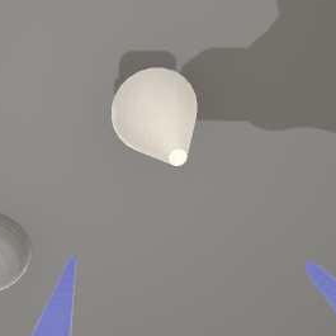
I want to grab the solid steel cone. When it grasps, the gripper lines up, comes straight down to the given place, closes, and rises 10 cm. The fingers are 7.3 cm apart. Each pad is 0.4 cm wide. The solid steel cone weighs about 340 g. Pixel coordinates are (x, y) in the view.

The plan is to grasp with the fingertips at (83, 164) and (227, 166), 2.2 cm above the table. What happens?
The fingers miss it, and close on air.
